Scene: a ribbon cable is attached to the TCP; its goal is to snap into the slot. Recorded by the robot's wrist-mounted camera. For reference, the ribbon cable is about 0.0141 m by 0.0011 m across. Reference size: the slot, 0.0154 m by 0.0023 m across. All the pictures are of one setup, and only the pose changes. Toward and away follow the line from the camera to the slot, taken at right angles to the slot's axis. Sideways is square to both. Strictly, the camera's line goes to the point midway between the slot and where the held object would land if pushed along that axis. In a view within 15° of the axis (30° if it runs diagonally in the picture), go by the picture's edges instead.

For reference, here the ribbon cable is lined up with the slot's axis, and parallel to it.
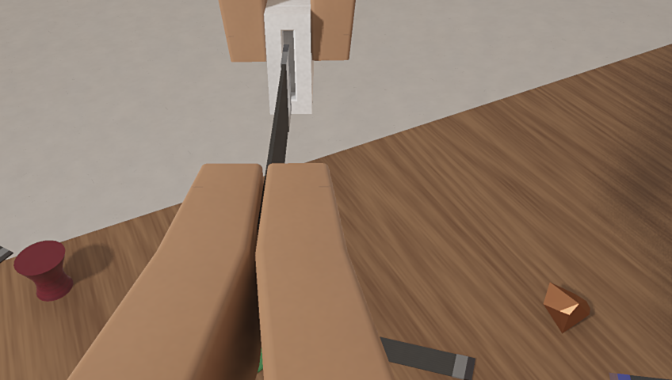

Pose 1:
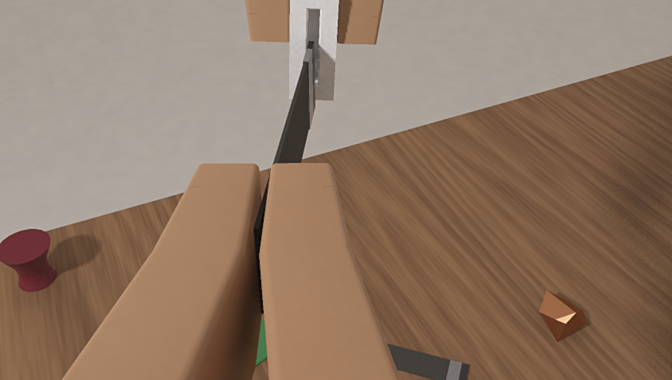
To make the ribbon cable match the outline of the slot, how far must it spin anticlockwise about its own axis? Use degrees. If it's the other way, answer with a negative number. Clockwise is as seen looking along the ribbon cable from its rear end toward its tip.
-3
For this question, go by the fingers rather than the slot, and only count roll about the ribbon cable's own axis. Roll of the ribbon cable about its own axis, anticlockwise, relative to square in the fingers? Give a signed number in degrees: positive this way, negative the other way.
0
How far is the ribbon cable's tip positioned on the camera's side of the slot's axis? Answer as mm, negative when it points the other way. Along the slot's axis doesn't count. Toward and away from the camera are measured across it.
-5.4
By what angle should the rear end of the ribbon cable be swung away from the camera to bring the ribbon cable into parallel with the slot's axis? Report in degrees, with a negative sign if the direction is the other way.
-1
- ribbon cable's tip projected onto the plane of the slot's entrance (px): (312, 73)

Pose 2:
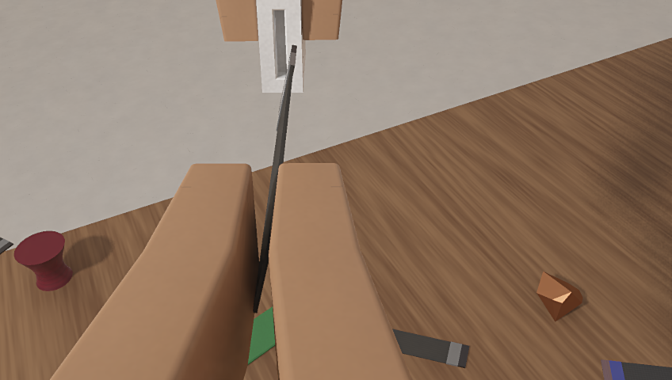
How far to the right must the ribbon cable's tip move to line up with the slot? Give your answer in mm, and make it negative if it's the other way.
-2.5
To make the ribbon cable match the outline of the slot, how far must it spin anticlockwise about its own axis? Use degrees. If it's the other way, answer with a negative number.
13
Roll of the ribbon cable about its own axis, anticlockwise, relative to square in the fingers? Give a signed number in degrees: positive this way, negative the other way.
-13
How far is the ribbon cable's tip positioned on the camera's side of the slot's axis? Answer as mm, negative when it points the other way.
-1.5
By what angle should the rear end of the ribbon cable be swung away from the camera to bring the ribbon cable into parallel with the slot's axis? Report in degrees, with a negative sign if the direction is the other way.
0
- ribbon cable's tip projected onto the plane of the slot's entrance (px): (290, 54)

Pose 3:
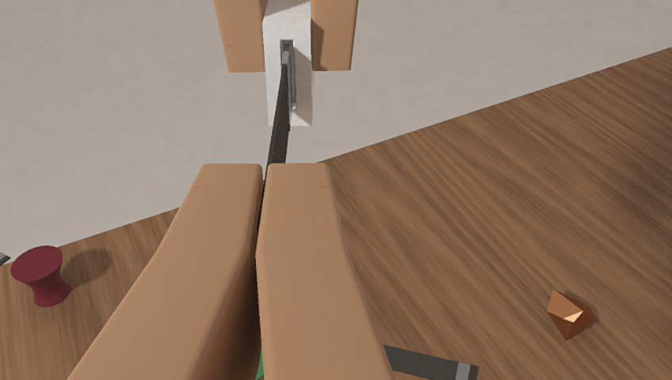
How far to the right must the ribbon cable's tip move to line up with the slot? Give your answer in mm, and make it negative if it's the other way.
0.0
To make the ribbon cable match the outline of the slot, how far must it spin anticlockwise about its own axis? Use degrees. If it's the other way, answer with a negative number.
0
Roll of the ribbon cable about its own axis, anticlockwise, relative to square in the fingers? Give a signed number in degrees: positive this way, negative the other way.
0
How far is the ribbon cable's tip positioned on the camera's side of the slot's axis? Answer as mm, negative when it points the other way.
0.1
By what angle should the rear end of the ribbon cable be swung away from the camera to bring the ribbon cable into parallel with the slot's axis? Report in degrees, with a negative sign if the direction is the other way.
0
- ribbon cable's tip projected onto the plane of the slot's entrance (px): (288, 76)

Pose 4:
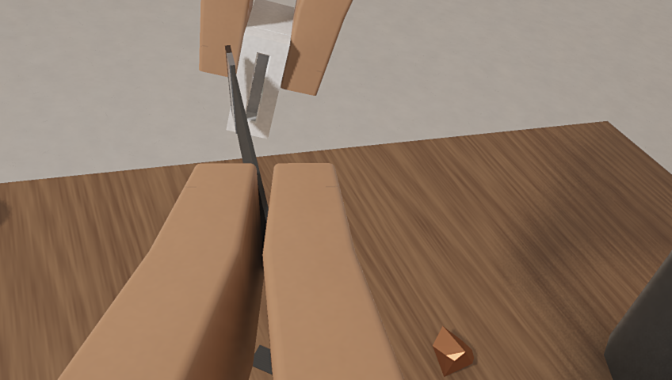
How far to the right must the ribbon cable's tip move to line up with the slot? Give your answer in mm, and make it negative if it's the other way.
5.5
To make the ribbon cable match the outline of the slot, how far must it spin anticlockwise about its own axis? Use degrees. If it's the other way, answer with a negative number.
-14
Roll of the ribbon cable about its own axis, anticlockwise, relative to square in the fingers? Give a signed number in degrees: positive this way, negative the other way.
0
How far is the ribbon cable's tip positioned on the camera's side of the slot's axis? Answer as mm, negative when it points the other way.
2.3
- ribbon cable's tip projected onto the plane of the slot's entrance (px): (233, 71)

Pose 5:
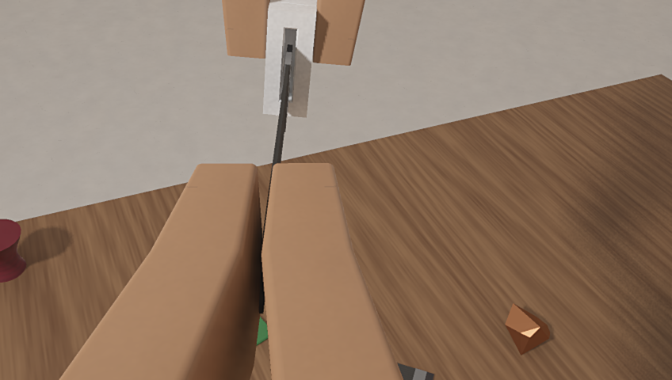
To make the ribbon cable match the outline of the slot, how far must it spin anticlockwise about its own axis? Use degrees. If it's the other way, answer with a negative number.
0
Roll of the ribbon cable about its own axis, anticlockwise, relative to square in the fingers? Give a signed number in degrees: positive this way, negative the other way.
-6
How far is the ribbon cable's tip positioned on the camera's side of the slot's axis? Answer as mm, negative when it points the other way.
-2.3
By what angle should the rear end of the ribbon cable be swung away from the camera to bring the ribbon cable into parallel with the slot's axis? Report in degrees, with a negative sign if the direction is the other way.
0
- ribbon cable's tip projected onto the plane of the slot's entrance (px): (287, 77)

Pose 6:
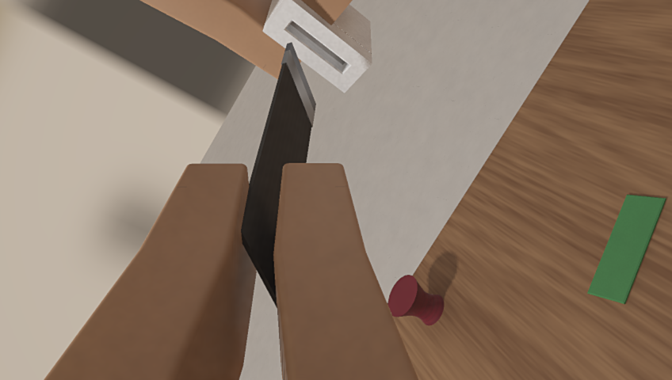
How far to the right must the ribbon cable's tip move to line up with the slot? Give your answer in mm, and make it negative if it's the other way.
2.5
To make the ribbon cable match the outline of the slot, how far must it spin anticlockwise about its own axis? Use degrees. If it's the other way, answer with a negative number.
32
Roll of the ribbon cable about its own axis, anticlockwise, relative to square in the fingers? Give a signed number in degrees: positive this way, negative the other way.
19
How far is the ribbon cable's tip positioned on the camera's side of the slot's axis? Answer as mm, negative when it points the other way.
-2.2
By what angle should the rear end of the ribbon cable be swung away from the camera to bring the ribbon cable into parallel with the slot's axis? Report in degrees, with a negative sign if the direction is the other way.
2
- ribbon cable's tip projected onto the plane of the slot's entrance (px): (304, 55)

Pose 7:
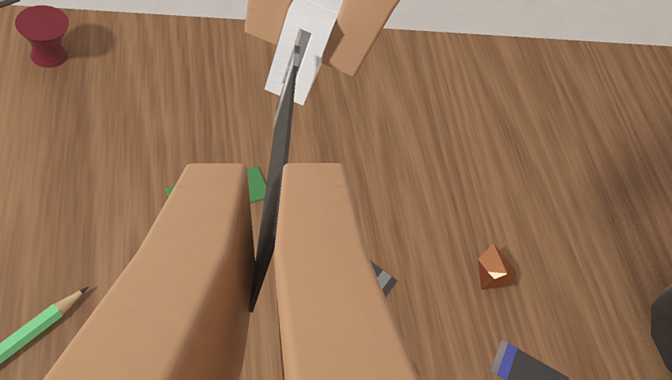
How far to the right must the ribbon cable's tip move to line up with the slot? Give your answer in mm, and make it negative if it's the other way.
-0.1
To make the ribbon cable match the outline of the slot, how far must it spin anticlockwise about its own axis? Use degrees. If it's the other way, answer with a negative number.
-2
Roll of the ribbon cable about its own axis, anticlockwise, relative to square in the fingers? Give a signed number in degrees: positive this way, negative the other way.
-18
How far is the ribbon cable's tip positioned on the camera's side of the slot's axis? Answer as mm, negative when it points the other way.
0.2
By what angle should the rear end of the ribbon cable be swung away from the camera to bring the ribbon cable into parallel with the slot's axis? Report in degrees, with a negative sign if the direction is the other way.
19
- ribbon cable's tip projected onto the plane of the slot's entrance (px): (296, 60)
